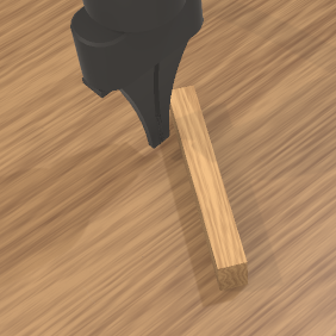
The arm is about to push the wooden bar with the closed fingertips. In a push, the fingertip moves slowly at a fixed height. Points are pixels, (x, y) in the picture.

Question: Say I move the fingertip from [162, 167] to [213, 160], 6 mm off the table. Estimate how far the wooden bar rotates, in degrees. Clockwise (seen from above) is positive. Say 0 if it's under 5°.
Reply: 21
